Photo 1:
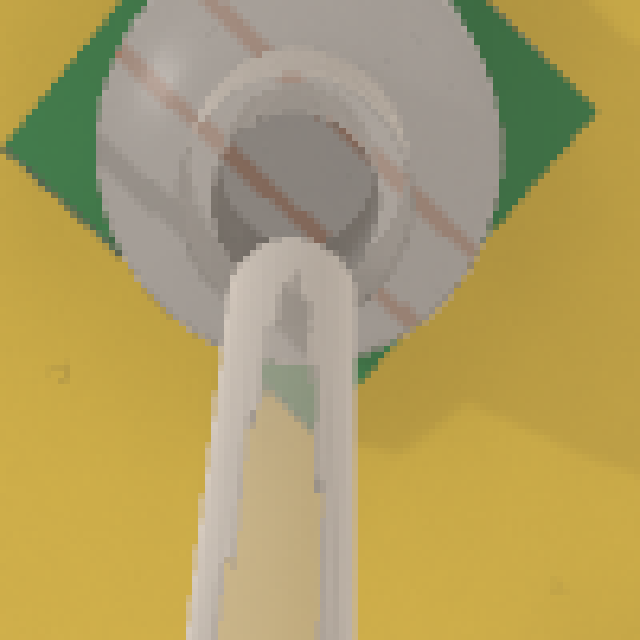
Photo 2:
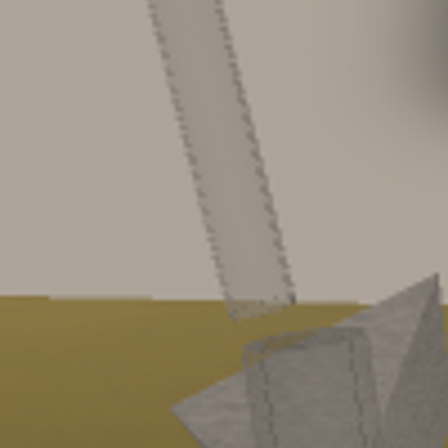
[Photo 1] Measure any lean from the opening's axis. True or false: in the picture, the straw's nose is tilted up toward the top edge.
True
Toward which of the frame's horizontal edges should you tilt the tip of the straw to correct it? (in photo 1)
Toward the bottom edge
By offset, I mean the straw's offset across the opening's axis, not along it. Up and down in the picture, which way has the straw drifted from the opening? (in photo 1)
Down
